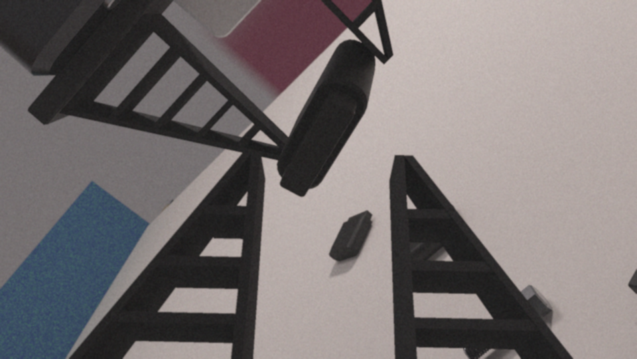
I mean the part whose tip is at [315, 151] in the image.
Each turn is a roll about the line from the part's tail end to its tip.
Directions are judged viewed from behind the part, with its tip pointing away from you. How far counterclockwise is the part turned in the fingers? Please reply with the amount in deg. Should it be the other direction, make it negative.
-16
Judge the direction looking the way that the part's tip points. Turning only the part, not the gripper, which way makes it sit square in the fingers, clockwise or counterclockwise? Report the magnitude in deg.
16 degrees counterclockwise
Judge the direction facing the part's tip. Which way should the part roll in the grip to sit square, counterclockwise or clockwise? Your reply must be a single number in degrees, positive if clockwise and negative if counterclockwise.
16
